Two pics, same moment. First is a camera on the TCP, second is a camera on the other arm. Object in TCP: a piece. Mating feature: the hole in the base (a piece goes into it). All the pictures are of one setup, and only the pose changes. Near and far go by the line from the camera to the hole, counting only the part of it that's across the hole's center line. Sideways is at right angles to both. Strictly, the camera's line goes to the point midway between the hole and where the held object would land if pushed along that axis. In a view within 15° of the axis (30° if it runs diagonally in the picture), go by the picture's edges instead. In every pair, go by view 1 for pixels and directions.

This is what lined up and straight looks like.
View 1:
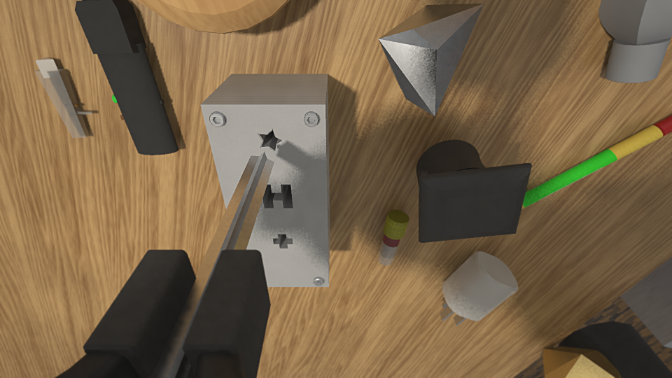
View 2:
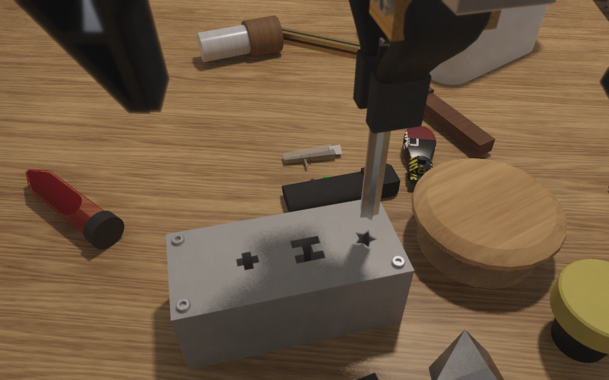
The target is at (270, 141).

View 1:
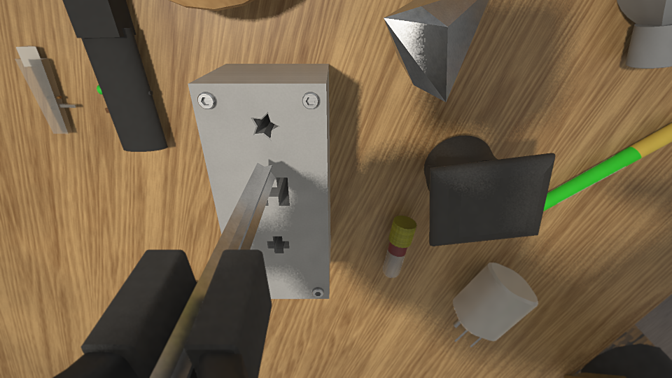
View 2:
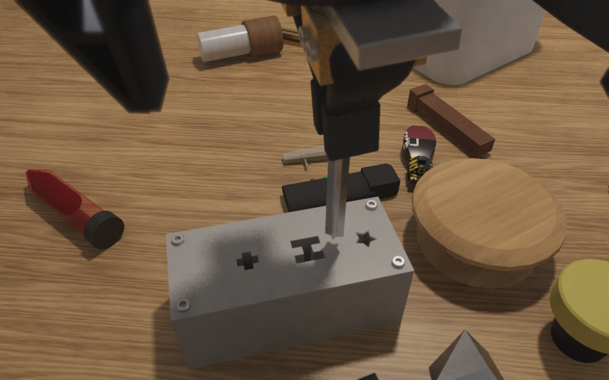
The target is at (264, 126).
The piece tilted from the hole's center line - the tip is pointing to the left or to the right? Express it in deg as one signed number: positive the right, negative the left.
0
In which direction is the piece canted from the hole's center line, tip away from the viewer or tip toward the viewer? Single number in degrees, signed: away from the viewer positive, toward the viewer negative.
0
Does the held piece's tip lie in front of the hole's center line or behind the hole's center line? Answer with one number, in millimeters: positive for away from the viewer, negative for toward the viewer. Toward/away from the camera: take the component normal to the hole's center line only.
13
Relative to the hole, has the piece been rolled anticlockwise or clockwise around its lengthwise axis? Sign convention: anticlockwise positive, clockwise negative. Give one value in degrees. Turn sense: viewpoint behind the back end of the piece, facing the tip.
-28
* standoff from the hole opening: 7 mm

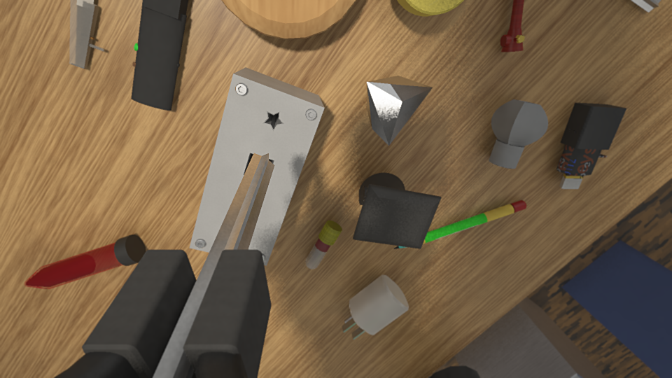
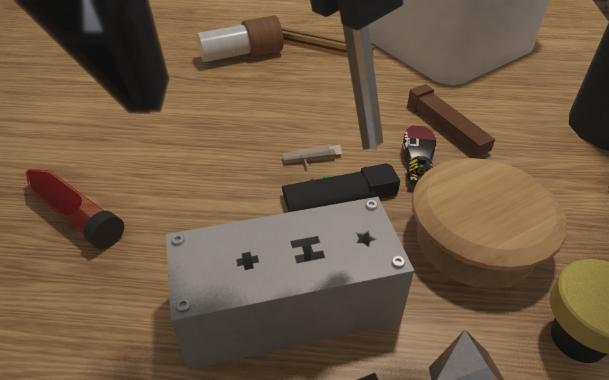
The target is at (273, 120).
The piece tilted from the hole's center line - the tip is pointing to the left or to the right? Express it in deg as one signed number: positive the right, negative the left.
7
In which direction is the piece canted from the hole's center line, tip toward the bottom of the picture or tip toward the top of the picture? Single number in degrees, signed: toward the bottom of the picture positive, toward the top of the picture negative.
-10
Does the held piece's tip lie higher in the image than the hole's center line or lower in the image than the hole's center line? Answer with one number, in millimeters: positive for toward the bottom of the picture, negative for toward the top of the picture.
2
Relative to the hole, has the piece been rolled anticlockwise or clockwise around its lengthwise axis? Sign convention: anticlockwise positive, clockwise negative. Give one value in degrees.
3
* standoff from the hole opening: 56 mm

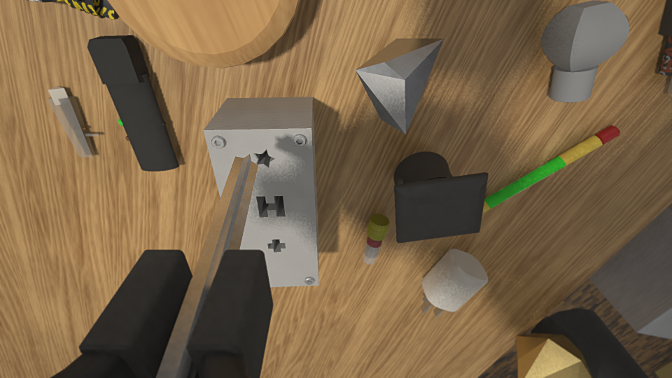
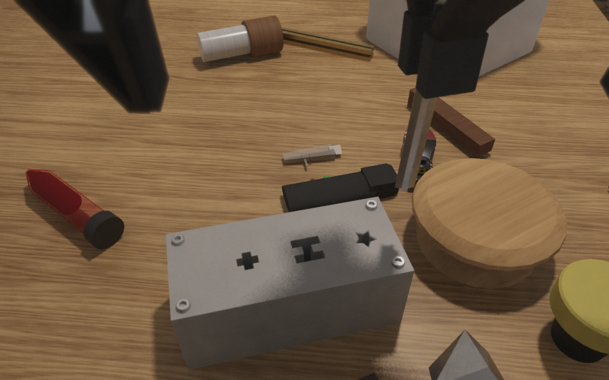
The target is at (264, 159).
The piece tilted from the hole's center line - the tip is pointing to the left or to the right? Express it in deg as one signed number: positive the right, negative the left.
-2
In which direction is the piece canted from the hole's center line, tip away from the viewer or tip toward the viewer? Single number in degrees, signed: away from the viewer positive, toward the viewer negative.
1
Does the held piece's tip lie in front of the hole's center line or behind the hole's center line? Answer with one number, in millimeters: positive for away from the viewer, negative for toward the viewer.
-13
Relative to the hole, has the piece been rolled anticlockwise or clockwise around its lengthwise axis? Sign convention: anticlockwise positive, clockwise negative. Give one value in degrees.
-10
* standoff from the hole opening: 30 mm

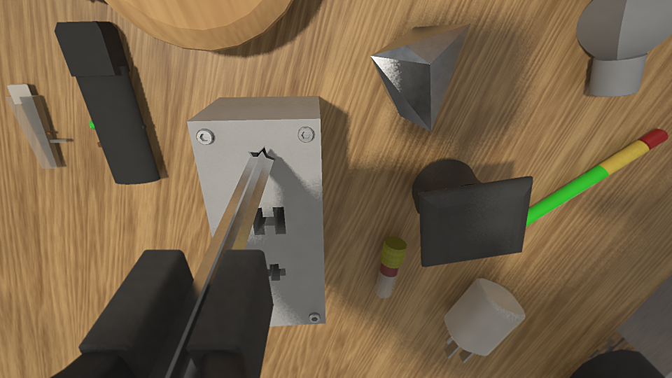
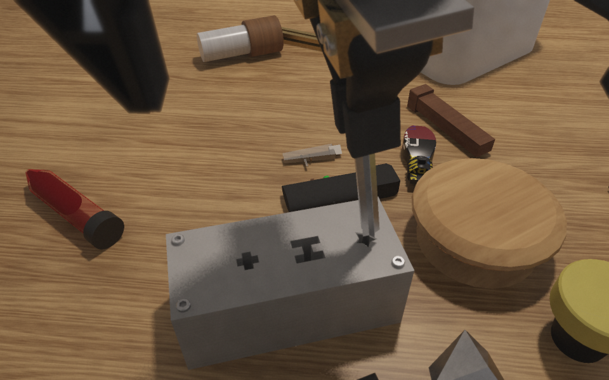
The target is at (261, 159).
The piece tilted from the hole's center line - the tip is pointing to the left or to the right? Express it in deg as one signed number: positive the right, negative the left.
0
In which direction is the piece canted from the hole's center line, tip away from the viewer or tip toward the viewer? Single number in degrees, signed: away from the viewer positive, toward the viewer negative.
-8
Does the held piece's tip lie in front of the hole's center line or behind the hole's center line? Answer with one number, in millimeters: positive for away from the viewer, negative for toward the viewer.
-2
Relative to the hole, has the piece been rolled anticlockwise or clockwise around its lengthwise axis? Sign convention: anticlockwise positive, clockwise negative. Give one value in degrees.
9
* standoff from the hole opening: 6 mm
